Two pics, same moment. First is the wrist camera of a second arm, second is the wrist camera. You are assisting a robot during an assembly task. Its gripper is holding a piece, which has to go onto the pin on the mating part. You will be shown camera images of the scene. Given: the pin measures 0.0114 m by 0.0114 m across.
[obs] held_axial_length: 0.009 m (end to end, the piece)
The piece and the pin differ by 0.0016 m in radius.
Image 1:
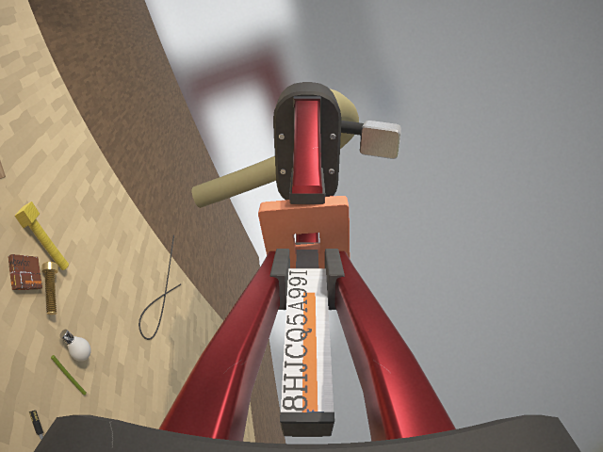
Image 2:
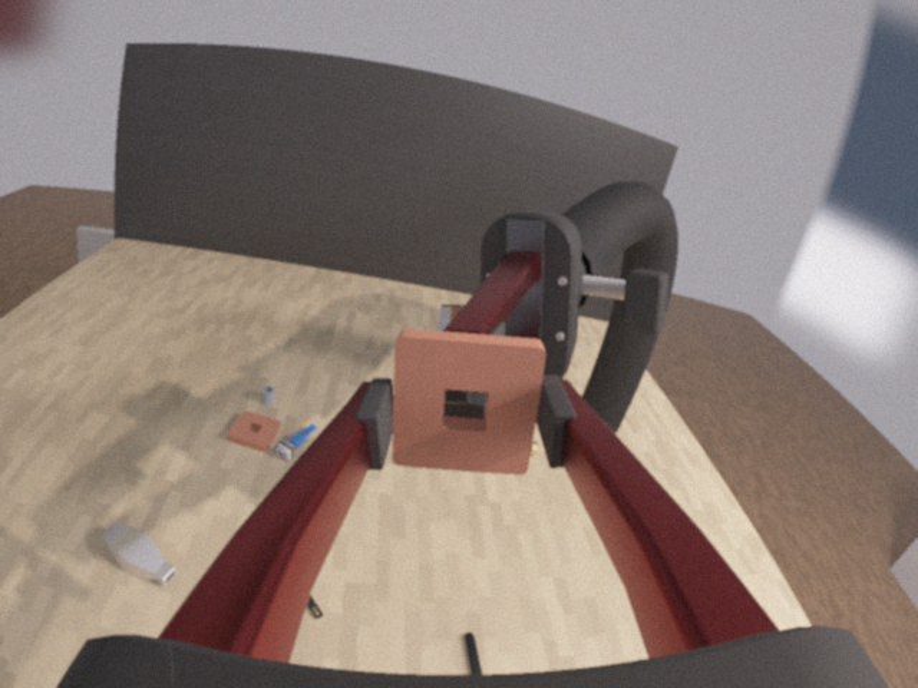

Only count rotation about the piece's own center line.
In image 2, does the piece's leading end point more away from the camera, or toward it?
away
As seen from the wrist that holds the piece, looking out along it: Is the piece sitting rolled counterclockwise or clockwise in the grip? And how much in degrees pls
clockwise, 5°
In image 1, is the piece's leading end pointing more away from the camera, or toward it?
toward
